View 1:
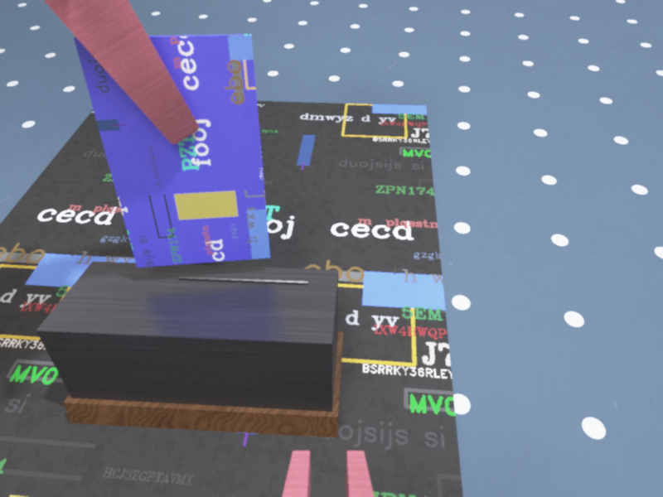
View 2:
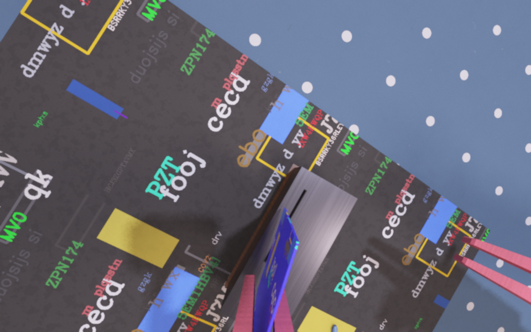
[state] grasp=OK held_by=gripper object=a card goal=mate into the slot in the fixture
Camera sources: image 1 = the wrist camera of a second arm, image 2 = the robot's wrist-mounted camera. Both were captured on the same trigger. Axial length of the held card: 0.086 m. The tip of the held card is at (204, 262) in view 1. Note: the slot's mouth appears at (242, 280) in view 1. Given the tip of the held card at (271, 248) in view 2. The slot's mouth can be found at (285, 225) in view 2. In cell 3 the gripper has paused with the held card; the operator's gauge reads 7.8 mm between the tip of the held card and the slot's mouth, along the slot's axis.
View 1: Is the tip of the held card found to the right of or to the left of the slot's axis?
left
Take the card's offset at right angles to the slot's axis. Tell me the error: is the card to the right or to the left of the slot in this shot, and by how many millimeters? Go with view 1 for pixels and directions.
To the left, 13.8 millimeters
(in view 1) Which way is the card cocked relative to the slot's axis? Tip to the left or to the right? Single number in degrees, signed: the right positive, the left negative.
-1
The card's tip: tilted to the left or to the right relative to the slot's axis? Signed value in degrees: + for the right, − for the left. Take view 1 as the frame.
-1
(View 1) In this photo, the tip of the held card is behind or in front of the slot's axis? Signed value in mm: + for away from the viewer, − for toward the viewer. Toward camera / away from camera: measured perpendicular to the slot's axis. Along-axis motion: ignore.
+7.1
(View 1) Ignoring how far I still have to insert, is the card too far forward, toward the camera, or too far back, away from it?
It's too far back.
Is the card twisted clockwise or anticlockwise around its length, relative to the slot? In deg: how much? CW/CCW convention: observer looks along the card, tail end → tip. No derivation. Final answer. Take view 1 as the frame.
11° anticlockwise
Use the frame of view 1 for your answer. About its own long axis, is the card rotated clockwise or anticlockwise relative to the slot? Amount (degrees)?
11° anticlockwise
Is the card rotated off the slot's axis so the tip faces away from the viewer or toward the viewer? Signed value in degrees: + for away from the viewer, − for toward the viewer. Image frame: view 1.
-3
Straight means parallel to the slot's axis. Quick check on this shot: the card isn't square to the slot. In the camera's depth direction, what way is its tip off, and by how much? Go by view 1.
Toward the camera, 3°
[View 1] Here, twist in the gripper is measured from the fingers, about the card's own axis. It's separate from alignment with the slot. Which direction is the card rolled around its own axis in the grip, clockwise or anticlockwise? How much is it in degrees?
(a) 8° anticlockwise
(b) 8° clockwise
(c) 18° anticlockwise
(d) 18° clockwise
d
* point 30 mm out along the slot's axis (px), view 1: (233, 220)
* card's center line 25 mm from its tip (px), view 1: (195, 208)
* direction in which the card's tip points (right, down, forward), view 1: [0.00, 0.84, 0.54]
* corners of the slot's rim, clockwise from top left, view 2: (303, 190), (305, 191), (266, 261), (264, 260)
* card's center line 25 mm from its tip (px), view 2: (271, 261)
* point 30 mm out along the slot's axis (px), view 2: (289, 238)
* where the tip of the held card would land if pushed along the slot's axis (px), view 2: (271, 244)
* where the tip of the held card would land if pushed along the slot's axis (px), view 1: (207, 276)
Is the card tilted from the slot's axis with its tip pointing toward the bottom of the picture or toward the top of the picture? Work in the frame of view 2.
down
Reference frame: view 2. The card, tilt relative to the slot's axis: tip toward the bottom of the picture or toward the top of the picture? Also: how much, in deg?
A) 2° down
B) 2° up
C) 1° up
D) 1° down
A
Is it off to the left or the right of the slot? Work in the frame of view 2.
left
